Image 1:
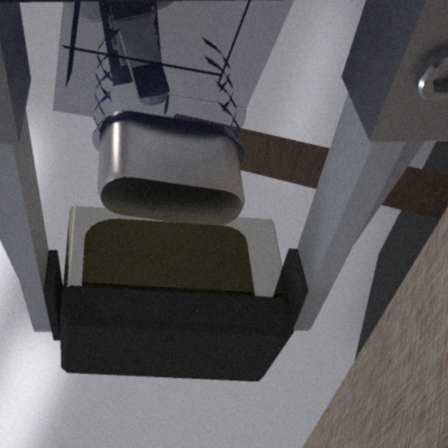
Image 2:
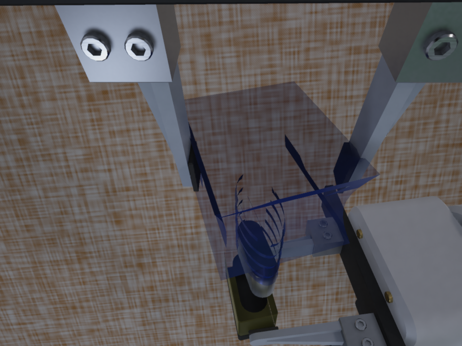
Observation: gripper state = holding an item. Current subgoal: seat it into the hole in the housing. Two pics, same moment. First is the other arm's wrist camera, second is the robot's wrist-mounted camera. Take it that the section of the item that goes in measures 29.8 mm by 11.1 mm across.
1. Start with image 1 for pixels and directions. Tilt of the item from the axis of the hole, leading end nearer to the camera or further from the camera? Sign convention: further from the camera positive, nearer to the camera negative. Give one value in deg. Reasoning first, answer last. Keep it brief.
Leading end at [172, 203]
50 mm back along its center line: [163, 54]
If it were straight, that would be at [163, 54]
The difference has a component of 0.0 px nearer to the camera
At about 3.77 px/mm, that's 0.0 / 3.77 = 0.0 mm
Its back end leans asin(0.0 / 50) = 0° that way
=> 0
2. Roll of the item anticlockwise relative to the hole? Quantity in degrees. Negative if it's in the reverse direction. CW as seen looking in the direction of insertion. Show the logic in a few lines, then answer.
Across its leading end, its midline runs from [101, 193] to [239, 212]
Matched to the hole, that would run from [101, 198] to [241, 208]
So it's rolled about 6° anticlockwise
=> 6
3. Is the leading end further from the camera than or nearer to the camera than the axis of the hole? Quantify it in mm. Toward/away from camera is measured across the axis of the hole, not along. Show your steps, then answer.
Image 1: leading end at [172, 203], hole at [166, 244]
Image 2: leading end at [255, 268], hole at [249, 280]
Let g be the gap along the axis, d the offset away from image 1's camera, and s the offset to the right in image 1
s ≈ 1.6 mm
In image 1 it looks 8.0 mm out along the axis: 0.77 g - 0.64 d + 0.01 s = 8.0
In image 2 it looks 2.5 mm across the axis (right is positive): -1.0 d - 0.08 s = 2.5
Solving: g = 8.2 mm, d = -2.6 mm
=> nearer, 2.6 mm
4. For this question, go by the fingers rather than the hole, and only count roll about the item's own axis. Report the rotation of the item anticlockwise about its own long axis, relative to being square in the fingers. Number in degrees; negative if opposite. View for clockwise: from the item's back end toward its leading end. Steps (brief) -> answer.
Across its leading end, its midline runs from [101, 193] to [239, 212]
Square in the fingers, that would run from [102, 209] to [244, 196]
So it's rolled about 19° anticlockwise
=> 19
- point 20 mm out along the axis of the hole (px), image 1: [162, 171]
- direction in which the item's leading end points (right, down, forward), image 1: [-0.01, 0.84, -0.55]
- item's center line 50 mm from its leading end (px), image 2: [259, 200]
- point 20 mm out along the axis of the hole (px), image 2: [250, 258]
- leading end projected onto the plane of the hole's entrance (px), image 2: [254, 277]
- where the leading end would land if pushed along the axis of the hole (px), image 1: [173, 234]
